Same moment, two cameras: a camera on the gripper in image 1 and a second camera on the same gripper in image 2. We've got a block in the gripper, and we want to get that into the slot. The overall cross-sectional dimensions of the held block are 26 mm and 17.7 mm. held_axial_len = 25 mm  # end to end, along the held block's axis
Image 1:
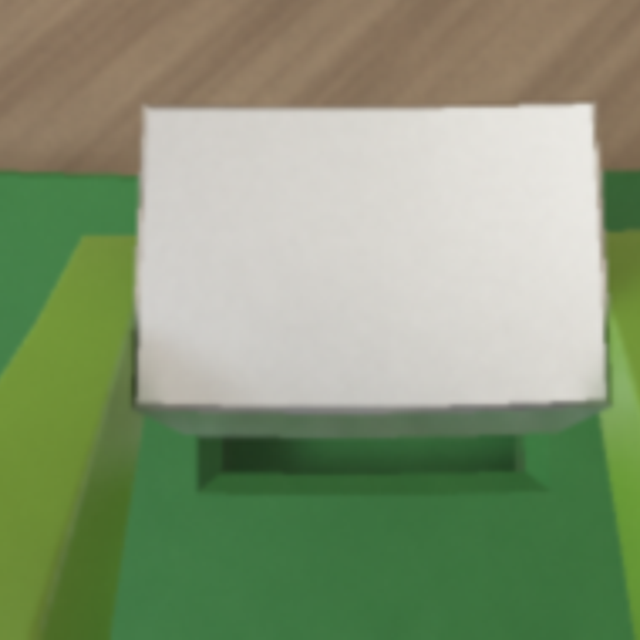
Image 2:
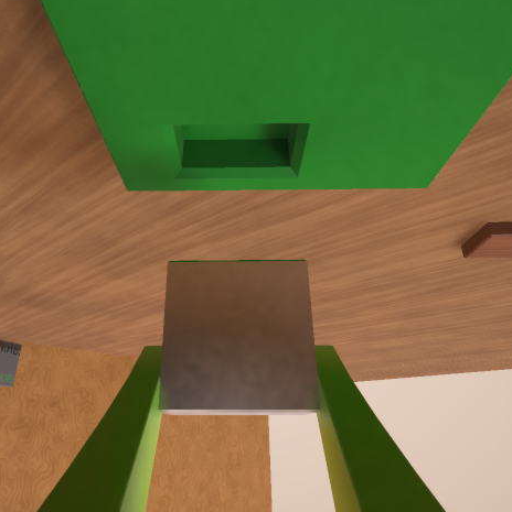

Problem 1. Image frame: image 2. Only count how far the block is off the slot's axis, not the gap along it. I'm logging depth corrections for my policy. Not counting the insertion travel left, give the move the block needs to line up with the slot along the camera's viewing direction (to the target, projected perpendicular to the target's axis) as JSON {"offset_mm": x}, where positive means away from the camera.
{"offset_mm": -2}
